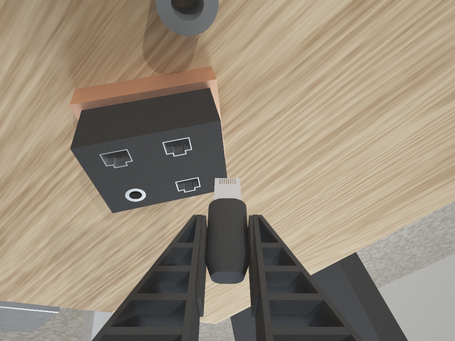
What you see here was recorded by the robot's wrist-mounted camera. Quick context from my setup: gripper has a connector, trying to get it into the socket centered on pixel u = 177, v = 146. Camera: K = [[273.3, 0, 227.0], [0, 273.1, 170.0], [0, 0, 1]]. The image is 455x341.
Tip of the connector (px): (227, 182)
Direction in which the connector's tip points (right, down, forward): [0.00, -0.68, 0.73]
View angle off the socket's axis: 39.5°
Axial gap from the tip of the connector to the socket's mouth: 23.7 mm
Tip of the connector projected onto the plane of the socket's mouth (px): (218, 150)
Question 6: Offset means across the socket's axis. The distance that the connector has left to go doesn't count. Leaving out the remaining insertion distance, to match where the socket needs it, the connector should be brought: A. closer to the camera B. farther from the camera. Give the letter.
A
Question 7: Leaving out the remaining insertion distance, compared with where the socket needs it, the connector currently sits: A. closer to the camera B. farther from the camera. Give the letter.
B
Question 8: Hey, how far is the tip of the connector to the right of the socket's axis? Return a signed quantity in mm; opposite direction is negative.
20.1
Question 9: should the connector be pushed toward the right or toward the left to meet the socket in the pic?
toward the left
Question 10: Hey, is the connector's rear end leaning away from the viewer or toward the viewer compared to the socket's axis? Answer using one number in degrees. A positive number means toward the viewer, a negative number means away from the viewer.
3.6
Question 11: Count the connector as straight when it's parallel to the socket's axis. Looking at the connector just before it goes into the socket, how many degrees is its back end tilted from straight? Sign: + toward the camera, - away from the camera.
+3.6°
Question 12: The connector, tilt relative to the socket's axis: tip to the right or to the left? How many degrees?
Right, 11.6°
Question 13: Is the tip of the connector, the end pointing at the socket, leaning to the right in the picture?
Yes
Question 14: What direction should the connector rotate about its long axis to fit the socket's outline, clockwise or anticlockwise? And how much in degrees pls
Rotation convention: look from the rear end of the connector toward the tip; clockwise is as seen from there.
Anticlockwise, 4.7°
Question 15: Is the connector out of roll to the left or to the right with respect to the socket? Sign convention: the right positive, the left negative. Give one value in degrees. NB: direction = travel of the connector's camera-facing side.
4.7
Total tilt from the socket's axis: 12.1°
